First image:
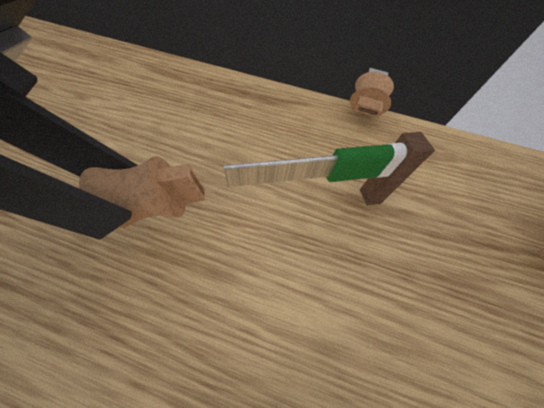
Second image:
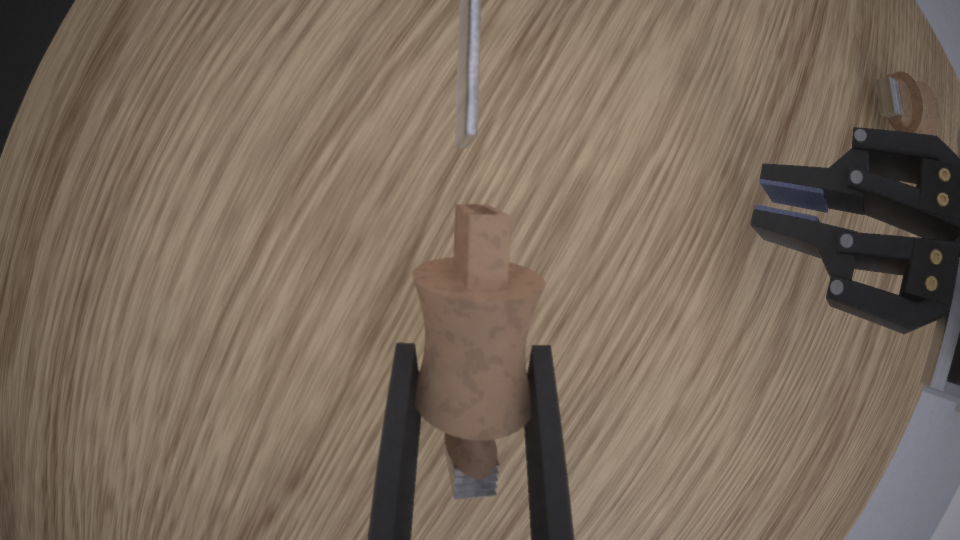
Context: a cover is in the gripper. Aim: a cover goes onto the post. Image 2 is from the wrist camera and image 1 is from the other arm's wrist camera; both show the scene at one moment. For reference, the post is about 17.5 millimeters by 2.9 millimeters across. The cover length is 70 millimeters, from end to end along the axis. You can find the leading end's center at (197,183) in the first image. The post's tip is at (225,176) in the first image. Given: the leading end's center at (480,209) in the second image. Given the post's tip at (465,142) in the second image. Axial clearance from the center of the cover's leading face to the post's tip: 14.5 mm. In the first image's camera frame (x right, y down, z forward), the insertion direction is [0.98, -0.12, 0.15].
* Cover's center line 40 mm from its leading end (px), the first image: (120,197)
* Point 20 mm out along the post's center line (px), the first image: (187,180)
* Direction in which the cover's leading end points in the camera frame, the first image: [0.98, -0.19, 0.03]
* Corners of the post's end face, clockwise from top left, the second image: (464,134), (479,134), (466,148), (454,148)
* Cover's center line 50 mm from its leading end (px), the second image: (471,414)
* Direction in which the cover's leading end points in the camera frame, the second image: [0.04, -0.97, -0.23]
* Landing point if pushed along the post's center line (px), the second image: (482,141)
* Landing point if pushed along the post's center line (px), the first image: (226,180)

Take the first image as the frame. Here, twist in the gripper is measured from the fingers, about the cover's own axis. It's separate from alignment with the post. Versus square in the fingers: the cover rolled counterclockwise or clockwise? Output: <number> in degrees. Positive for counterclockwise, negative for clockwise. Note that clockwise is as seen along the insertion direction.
-10

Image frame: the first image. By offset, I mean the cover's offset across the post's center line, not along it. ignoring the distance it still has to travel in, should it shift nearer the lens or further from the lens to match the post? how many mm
further from the lens, 3.1 mm

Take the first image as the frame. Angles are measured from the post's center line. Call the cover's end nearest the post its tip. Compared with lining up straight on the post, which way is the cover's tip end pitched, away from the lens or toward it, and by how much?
Toward the lens, 6°

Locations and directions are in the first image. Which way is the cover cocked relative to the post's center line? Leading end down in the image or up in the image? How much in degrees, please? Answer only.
Up, 5 deg

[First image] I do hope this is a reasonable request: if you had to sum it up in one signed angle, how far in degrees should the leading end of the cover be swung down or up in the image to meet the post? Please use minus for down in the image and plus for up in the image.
-5°

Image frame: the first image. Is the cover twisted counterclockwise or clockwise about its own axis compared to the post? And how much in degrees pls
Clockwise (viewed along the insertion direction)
0 deg

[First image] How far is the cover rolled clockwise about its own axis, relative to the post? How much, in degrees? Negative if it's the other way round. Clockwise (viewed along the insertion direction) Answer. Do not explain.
0

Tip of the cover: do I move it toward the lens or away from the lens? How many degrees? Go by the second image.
Away from the lens, 8°

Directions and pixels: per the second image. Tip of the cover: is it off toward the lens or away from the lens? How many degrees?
Toward the lens, 8°

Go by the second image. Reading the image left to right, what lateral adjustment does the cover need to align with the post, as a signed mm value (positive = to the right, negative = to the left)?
-3.5 mm

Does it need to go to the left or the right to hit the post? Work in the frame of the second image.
left
